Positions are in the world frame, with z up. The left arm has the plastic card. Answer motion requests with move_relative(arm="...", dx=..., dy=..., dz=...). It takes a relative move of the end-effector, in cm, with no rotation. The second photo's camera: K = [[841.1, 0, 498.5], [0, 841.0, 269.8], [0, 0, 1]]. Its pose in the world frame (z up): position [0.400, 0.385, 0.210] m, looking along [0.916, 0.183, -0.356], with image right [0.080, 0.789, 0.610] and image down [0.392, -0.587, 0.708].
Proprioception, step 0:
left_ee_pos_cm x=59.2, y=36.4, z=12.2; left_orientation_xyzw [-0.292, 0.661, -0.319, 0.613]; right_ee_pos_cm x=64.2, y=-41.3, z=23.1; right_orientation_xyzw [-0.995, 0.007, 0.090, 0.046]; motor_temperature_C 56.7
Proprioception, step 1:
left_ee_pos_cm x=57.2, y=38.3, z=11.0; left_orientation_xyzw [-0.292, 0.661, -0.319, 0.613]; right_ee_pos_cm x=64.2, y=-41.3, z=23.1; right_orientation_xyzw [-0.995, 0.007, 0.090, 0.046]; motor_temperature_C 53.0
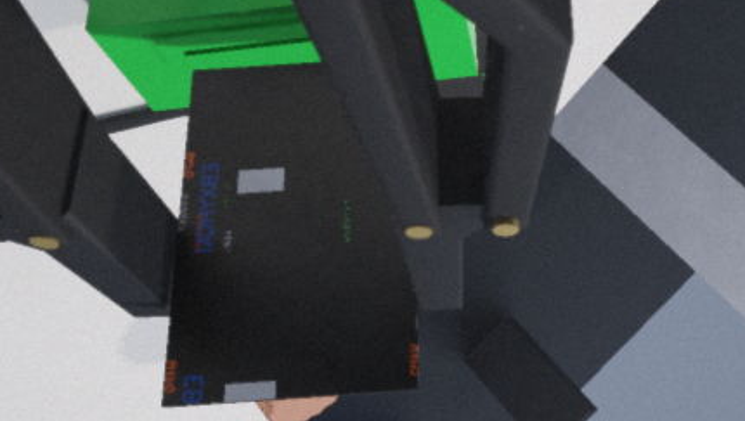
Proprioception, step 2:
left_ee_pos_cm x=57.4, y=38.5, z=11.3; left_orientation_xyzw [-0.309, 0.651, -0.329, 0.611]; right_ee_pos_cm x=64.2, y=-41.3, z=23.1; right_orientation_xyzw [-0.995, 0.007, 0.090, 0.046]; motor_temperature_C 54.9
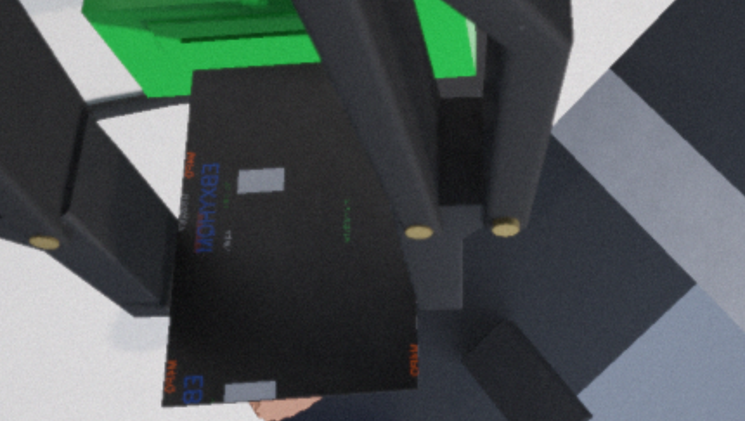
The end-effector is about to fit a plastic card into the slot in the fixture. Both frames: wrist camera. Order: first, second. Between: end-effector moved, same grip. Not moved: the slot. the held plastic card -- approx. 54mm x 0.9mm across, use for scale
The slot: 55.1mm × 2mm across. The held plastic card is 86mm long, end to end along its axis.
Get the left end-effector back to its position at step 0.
move_relative(arm="left", dx=1.8, dy=-2.1, dz=0.9)
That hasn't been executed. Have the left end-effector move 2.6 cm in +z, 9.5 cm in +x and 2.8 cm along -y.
move_relative(arm="left", dx=9.5, dy=-2.8, dz=2.6)
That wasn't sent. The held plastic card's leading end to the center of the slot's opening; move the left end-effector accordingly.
move_relative(arm="left", dx=-0.2, dy=0.1, dz=-0.9)
